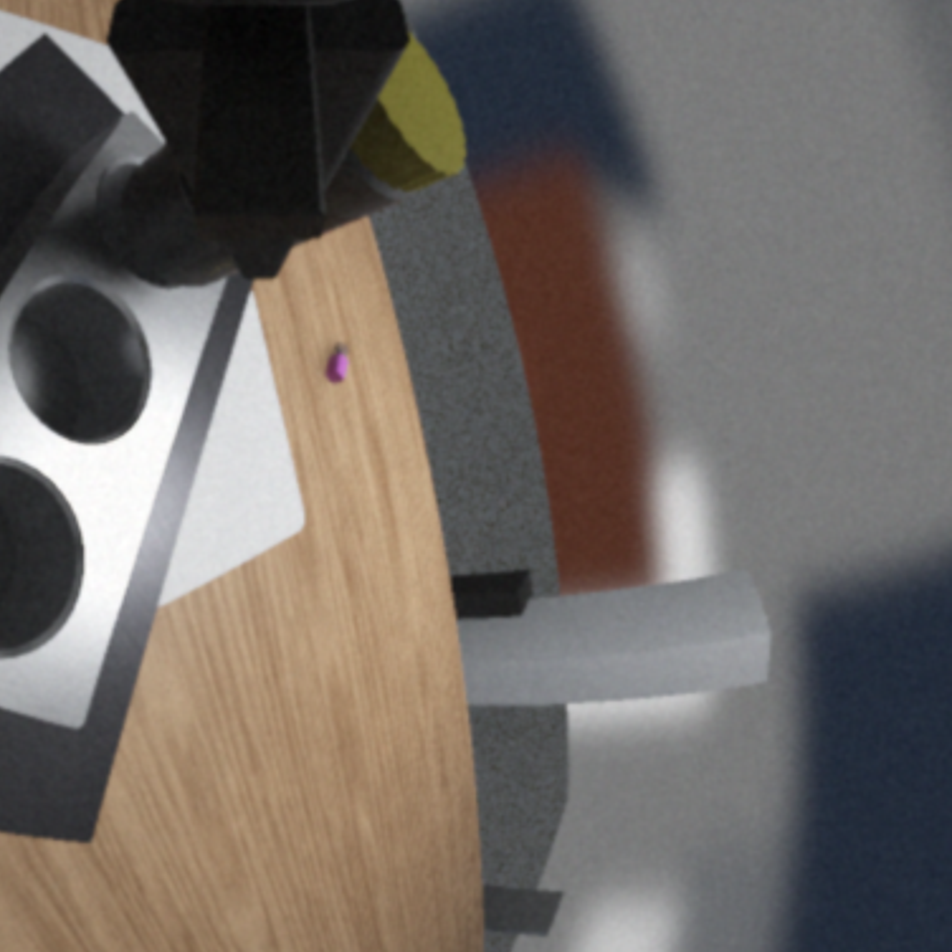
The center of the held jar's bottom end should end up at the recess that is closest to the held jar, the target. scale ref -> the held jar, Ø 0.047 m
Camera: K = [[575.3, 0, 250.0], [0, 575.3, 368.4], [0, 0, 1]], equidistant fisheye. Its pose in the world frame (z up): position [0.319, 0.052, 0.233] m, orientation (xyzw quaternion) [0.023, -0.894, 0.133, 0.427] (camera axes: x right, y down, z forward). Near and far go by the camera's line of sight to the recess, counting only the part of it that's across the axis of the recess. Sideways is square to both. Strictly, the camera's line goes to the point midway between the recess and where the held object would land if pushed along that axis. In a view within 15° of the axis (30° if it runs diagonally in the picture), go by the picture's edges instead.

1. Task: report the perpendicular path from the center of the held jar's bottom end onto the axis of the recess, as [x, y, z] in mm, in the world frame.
[-2.1, -8.0, 0.0]
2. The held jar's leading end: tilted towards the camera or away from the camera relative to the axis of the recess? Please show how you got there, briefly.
If it were straight, the held jar would be seen about 52° from end-on
It's seen about 43° from end-on
Its back end leans 52 - 43 = 9° towards the camera, so its leading end points away from the camera
Answer: Away
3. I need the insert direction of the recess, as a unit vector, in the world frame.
[0.00, 0.00, -1.00]
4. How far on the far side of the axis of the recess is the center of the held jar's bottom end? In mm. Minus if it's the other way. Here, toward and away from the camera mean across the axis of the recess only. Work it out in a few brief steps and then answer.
Leading end at [178, 222], recess at [154, 220]
Gap along the axis ≈ 14.7 mm
Pushed straight in, it lands at [149, 238]
Its miss has a component of 12.5 px towards the camera
Scale that way ≈ 1.85 px/mm
Offset = 12.5 / 1.85 = 6.8 mm
Answer: -6.8
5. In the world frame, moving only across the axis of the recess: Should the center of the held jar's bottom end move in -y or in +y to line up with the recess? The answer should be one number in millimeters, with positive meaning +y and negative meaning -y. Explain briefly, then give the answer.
Move down in the image ≈ -4.8 mm, along [-0.64, 0.77, 0.00]
Move away from the camera ≈ 6.8 mm, along [-0.77, -0.64, 0.00]
y: -4.8 × 0.77 + 6.8 × -0.64 = -8.0 mm
Answer: -8.0
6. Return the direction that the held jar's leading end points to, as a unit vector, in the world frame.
[-0.15, -0.07, -0.99]
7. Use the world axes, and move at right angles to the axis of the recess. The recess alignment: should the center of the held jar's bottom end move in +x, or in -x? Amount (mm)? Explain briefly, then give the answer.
Move down in the image ≈ -4.8 mm, along [-0.64, 0.77, 0.00]
Move away from the camera ≈ 6.8 mm, along [-0.77, -0.64, 0.00]
x: -4.8 × -0.64 + 6.8 × -0.77 = -2.2 mm
Answer: -x, 2.2 mm
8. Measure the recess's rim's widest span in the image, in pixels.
132 px
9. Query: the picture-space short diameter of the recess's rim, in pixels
87 px
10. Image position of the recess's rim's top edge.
[122, 163]
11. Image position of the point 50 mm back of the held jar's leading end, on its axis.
[284, 159]
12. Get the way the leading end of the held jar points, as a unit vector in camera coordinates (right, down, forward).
[-0.67, 0.17, 0.73]
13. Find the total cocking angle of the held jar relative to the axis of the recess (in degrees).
10°
